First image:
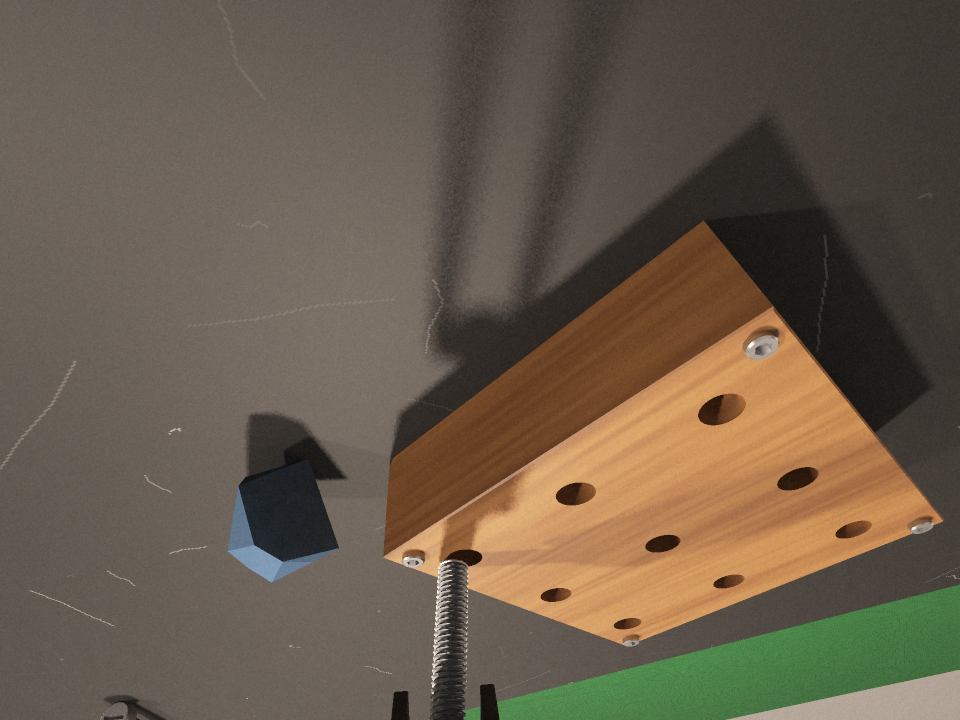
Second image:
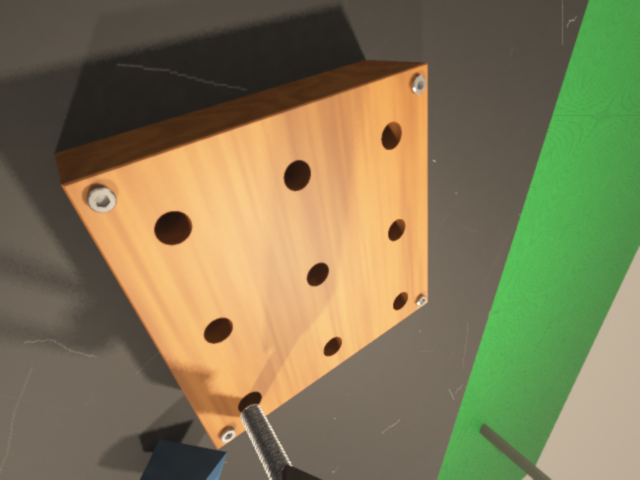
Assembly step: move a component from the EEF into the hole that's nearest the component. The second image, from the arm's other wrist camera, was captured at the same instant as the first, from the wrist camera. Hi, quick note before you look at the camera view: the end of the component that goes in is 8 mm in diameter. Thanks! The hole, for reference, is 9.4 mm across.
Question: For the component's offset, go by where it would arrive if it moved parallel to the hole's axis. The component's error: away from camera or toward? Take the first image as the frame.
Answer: Away from the camera.
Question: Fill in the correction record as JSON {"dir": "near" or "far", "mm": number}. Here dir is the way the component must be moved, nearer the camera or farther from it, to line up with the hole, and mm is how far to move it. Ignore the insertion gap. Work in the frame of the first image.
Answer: {"dir": "near", "mm": 1}
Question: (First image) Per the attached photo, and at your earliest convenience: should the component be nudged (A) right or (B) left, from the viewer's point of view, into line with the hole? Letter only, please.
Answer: A
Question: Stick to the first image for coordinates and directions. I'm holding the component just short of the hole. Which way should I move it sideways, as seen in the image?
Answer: Right.
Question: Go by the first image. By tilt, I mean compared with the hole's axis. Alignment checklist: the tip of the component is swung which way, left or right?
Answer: right
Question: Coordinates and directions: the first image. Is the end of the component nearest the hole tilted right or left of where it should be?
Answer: right
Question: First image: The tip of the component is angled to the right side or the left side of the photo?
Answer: It is angled to the right side.
